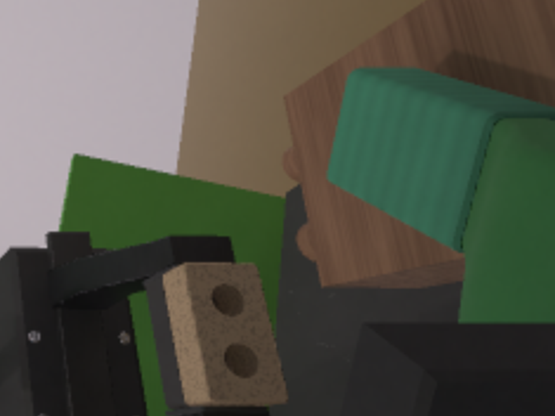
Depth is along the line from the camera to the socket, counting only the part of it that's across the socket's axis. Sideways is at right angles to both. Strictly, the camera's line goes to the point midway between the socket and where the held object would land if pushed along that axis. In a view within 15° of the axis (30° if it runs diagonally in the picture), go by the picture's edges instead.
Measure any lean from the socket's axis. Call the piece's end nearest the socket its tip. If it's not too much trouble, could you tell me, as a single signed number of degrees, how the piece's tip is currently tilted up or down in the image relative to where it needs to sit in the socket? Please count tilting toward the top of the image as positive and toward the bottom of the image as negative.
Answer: +4°

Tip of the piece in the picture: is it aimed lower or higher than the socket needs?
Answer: higher

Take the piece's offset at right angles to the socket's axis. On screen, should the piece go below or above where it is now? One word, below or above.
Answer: below

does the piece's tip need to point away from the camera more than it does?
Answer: no

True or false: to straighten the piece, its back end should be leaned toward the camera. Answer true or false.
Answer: false

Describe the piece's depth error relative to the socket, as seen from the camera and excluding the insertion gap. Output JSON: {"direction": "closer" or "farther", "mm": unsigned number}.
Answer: {"direction": "closer", "mm": 9}

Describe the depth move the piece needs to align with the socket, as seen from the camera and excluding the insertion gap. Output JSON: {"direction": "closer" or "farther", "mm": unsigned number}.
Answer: {"direction": "farther", "mm": 9}
